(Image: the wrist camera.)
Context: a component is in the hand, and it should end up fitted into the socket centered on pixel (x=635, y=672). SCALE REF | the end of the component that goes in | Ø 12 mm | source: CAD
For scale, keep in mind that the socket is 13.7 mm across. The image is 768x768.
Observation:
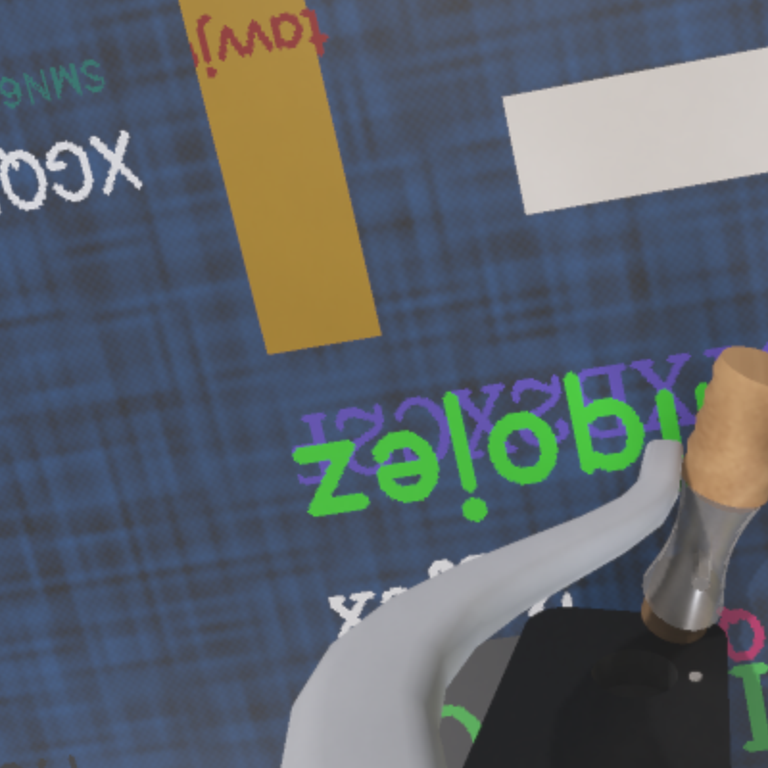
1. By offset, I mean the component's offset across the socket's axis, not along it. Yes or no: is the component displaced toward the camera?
No
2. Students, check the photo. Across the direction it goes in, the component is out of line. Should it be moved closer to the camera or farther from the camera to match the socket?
Closer
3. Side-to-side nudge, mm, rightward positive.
-5.8 mm
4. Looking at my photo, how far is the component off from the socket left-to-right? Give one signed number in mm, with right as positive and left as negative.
+5.8 mm
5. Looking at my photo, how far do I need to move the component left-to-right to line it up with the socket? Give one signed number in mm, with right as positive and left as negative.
-5.8 mm
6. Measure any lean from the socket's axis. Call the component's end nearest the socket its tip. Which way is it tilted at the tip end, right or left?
left
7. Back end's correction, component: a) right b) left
b
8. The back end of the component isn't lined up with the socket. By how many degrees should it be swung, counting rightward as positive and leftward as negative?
-14°
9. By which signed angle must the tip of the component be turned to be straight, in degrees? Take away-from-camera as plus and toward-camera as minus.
-11°
